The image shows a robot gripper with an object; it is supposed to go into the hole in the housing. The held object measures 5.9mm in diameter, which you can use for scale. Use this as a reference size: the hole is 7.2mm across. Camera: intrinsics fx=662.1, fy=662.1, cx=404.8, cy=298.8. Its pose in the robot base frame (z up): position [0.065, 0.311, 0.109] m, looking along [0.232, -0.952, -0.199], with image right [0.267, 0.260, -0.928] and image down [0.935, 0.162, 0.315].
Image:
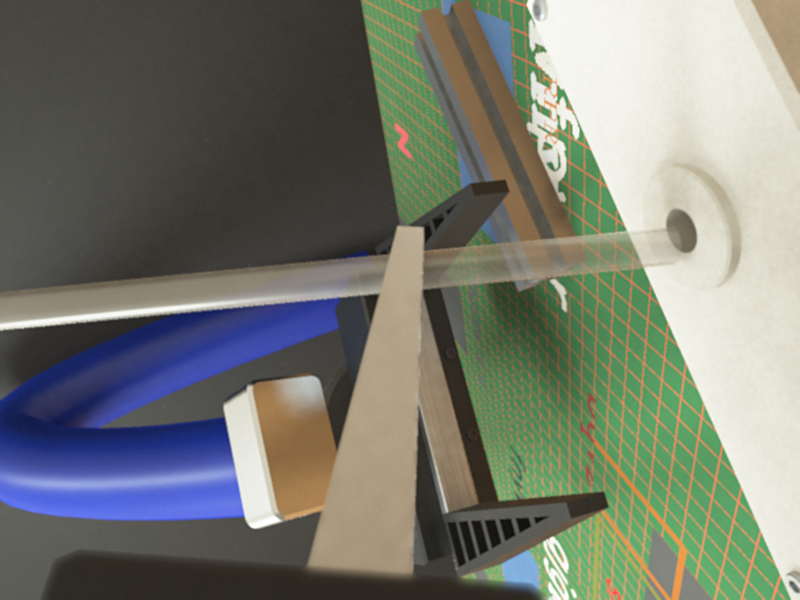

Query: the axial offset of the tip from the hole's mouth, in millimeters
1.4 mm
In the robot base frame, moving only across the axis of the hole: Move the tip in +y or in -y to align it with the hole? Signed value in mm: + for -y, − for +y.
-0.4
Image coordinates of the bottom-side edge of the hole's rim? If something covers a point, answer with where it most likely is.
(689, 252)
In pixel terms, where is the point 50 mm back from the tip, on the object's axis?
(355, 276)
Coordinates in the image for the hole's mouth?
(681, 231)
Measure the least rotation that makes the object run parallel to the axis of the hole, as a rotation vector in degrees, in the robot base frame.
[-15, 10, 0]
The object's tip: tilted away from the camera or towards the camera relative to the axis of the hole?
towards
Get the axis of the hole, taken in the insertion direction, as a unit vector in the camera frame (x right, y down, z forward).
[0.93, -0.31, 0.20]
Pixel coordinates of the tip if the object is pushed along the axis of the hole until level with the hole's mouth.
(681, 243)
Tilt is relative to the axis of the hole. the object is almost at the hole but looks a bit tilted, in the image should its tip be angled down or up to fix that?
its tip should be angled up.
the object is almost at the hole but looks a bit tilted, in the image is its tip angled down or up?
its tip is angled down.
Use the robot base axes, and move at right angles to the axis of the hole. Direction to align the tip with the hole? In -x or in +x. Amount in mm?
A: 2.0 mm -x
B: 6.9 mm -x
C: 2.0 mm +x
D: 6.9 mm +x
A
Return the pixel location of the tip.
(673, 245)
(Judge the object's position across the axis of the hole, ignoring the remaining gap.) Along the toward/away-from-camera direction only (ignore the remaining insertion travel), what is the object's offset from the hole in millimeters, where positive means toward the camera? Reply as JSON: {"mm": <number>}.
{"mm": -1.0}
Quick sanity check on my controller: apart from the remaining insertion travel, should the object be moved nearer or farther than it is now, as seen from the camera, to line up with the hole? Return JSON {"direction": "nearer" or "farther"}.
{"direction": "nearer"}
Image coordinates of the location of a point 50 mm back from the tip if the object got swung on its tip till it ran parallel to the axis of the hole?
(373, 352)
